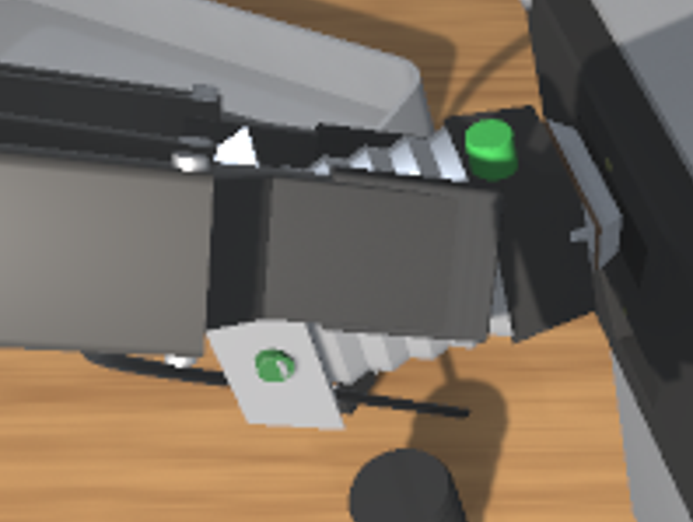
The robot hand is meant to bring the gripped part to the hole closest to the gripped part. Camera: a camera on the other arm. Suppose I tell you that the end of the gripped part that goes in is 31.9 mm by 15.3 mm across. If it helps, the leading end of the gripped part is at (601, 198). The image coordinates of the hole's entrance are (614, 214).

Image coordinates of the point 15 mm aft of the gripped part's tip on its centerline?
(522, 219)
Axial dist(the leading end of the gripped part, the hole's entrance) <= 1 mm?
yes
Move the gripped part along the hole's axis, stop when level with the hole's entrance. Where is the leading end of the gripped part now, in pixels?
(603, 197)
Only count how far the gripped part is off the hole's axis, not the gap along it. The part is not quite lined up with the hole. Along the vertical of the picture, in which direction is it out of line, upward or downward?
Upward
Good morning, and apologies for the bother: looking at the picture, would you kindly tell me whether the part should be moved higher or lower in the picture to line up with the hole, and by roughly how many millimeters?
Lower, by 3.4 mm
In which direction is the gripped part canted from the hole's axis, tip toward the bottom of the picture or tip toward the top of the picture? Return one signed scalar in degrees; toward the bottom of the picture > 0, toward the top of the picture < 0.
2
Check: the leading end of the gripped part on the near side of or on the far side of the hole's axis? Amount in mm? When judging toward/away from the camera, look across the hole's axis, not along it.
Hard to tell from this view: probably between 2.0 mm to the near side and 13.0 mm to the far side. I'd look again from closer, or from another side.
